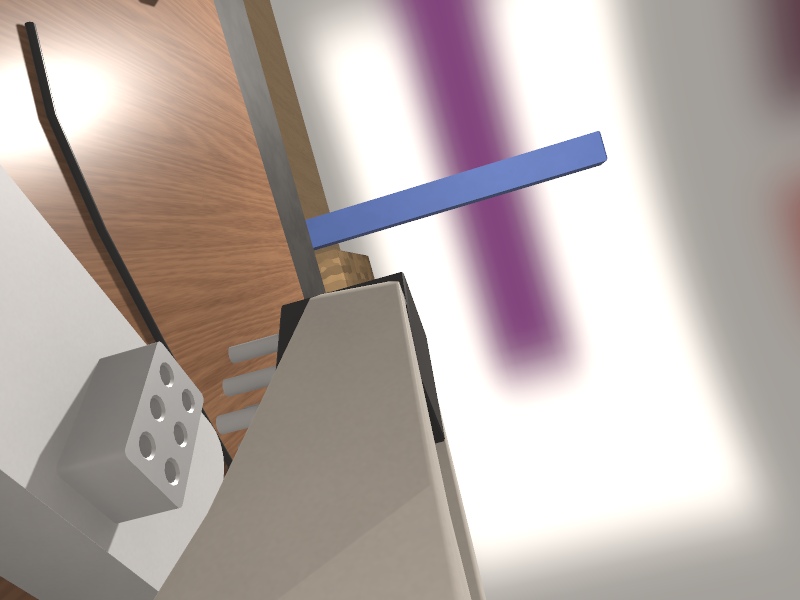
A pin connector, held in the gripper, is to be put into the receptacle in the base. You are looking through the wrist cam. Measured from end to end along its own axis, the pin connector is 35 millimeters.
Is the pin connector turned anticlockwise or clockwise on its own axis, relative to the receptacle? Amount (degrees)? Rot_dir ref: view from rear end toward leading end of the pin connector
0.0 degrees
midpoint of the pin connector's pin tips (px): (236, 402)
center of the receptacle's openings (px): (169, 421)
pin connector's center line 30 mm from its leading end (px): (398, 359)
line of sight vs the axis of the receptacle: 60.7 degrees
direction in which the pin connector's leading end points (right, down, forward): [-0.96, 0.27, 0.12]
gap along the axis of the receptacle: 13.2 mm
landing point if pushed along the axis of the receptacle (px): (169, 420)
